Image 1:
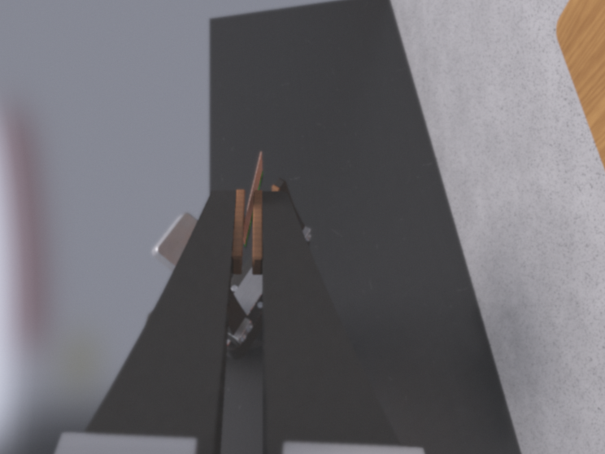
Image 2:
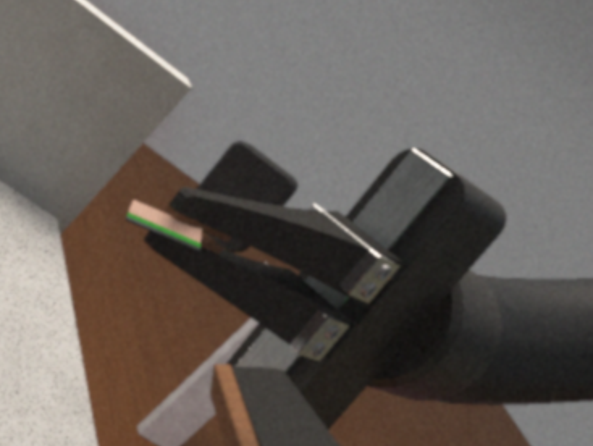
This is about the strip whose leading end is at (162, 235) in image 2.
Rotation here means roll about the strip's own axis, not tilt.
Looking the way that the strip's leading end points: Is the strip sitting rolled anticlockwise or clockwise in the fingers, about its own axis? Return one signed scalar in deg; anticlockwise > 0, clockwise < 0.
-12

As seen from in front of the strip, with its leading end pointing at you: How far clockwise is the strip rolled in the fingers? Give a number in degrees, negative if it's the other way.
-12

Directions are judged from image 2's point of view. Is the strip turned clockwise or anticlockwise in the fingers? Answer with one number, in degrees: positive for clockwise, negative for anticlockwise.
-12

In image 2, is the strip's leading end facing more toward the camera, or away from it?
toward
